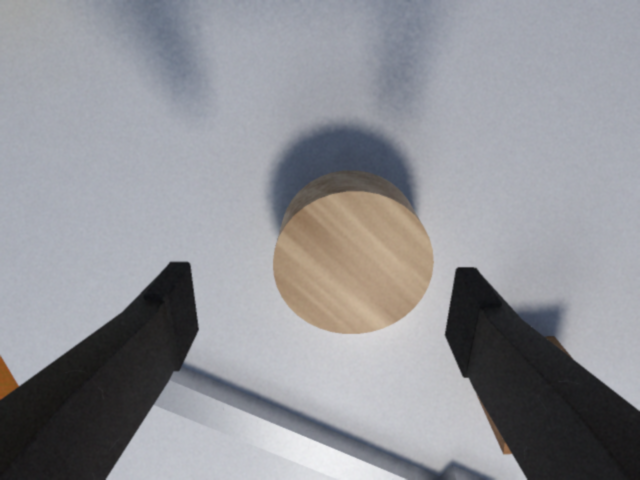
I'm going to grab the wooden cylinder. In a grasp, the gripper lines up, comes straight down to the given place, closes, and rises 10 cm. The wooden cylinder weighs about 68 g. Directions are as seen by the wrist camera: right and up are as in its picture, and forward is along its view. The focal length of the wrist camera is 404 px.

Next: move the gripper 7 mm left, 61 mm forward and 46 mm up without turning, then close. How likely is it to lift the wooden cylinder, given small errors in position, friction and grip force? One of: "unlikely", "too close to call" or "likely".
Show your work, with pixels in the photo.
Open fingertips: (222, 170) and (388, 173)
Their height above the table: 9 mm
Way in: a finger hits the wooden cylinder at (408, 216).
Answer: unlikely
